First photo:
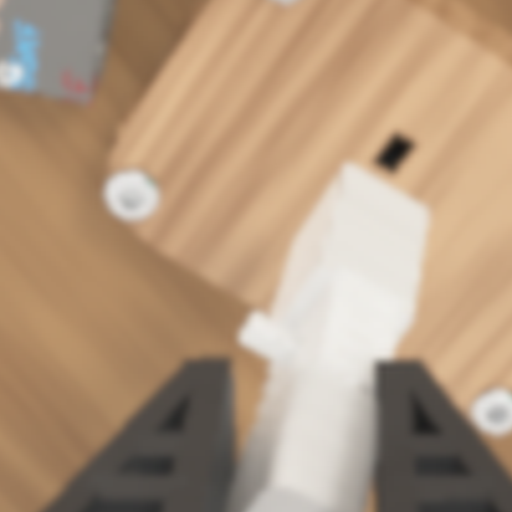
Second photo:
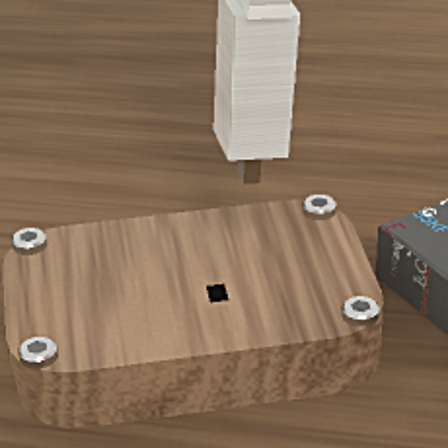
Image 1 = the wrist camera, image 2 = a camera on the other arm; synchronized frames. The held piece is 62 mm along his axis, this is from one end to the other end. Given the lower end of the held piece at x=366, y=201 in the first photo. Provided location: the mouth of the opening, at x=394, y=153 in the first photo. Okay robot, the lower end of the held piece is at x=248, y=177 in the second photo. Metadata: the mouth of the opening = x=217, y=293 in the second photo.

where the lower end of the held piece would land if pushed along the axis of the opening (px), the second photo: x=252, y=297
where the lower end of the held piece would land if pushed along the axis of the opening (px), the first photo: x=366, y=111
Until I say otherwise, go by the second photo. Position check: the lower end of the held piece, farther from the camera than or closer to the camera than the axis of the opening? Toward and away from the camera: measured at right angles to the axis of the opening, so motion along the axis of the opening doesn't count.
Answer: closer
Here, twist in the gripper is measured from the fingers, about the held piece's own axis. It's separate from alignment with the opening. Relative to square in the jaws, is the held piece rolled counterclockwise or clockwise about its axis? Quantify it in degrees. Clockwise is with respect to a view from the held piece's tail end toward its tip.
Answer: Unclear from this view: somewhere between 42° clockwise and 12° clockwise. I'd look again from closer, or from another side.
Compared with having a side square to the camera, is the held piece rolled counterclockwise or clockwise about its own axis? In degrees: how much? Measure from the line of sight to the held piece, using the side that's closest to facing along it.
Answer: Hard to tell from this view: somewhere between 9° counterclockwise and 39° counterclockwise. I'd look again from closer, or from another side.
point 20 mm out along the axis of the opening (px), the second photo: x=211, y=196
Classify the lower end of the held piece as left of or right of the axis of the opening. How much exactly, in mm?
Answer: right, 6 mm
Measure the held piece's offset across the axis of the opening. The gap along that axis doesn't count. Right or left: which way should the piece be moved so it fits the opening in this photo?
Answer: left
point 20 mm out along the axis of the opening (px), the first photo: x=397, y=228
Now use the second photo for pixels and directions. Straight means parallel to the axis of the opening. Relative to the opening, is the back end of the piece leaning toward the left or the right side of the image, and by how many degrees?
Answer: Toward the right side, 5 degrees
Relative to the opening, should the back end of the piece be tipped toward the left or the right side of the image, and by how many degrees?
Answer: Toward the left side, 5 degrees
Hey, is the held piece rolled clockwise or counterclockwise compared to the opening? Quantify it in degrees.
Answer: Can't tell exactly from this view: somewhere between 11° clockwise and 19° counterclockwise. I'd look again from closer, or from another side.
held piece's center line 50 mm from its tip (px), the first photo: x=304, y=466
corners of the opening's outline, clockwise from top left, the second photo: x=205, y=285, x=224, y=283, x=229, y=300, x=210, y=302
